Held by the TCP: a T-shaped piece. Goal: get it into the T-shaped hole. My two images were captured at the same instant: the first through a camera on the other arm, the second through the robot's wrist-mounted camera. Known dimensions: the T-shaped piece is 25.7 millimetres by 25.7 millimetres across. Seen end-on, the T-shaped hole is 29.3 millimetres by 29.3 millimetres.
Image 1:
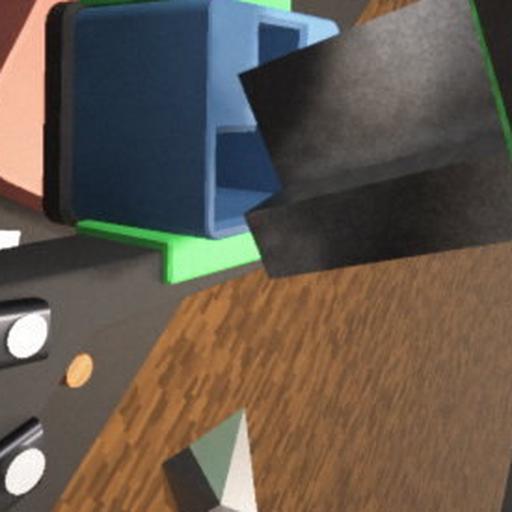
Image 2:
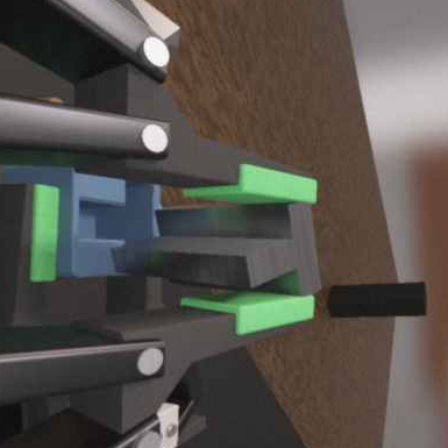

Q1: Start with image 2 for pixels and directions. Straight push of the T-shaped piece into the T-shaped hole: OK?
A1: Not yet. Swing the T-shaped piece's back end 16.4° away from the camera, pivoting on its leading end. Roll it 15.4° clockwise, as seen from its back end. Shift the T-shaped piece 9.2 mm up in the image and 4.2 mm toward the camera. Then guide it straight in.
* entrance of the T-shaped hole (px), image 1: (282, 117)
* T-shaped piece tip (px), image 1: (287, 153)
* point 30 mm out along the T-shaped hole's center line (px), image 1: (463, 123)
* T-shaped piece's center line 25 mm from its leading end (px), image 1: (445, 107)
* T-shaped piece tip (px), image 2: (151, 250)
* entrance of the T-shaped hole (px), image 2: (122, 222)
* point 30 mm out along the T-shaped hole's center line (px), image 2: (200, 220)
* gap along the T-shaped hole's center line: 7.4 mm
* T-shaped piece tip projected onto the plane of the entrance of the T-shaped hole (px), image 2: (133, 250)
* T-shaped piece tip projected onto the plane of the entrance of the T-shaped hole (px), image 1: (246, 150)

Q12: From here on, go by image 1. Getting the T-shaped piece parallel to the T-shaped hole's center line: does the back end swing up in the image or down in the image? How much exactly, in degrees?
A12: down, 16.1°

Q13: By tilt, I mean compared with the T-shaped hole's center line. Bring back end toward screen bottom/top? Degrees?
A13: Toward screen bottom, 16.1°
